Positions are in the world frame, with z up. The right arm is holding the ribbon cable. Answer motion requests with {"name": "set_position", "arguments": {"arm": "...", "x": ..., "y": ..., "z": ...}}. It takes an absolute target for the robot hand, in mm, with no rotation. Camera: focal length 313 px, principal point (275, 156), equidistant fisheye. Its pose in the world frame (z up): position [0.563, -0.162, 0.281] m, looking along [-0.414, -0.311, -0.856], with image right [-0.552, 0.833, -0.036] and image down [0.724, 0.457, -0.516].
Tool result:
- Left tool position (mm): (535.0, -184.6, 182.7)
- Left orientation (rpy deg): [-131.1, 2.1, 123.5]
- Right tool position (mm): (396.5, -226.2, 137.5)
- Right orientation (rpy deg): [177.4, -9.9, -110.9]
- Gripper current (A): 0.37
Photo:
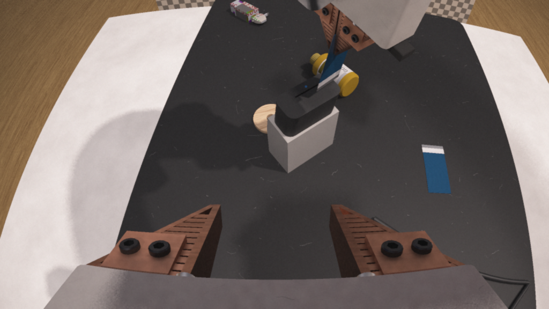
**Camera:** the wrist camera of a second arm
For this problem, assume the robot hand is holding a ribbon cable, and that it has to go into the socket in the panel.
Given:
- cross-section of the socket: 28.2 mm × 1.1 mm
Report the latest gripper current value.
0.37 A
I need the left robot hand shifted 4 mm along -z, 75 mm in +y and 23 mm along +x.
{"name": "set_position", "arguments": {"arm": "left", "x": 558.0, "y": -109.6, "z": 178.7}}
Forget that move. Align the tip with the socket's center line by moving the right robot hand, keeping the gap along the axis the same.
{"name": "set_position", "arguments": {"arm": "right", "x": 404.8, "y": -237.9, "z": 138.8}}
